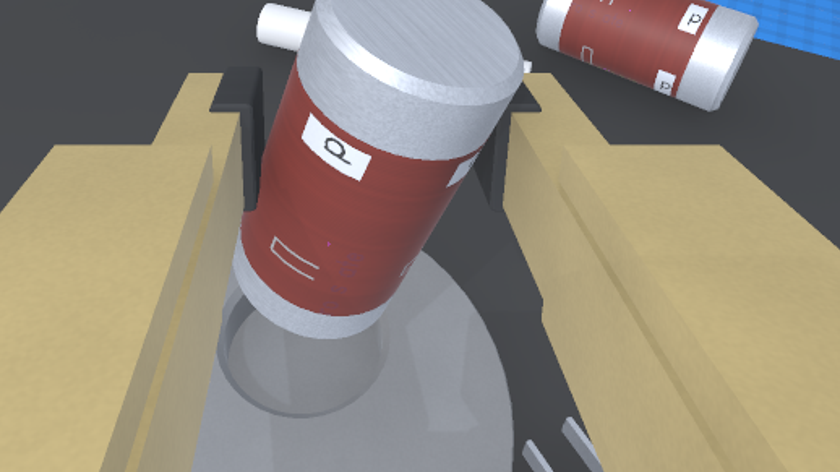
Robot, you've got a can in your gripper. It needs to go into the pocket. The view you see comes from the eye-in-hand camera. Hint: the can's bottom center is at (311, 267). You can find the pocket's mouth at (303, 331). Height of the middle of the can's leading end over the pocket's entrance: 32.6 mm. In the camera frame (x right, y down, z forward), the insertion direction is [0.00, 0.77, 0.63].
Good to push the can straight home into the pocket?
Not yet. Swing the can's rear end 16.6 degrees to the left, pivoting on its bottom. Shift the can 2.7 mm to the left and 3.0 mm further from the camera. Then guide it straight in.
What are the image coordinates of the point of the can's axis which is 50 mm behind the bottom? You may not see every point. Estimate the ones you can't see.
(380, 119)
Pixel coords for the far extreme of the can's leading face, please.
(309, 209)
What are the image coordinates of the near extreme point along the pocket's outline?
(305, 410)
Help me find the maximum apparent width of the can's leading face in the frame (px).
149 px
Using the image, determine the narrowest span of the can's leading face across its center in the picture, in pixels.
119 px
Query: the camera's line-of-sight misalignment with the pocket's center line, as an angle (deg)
31.1 degrees
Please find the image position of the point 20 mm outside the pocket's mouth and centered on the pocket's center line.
(301, 287)
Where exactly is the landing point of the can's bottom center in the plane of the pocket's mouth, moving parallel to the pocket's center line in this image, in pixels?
(313, 340)
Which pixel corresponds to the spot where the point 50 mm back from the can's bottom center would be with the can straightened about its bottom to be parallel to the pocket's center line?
(307, 113)
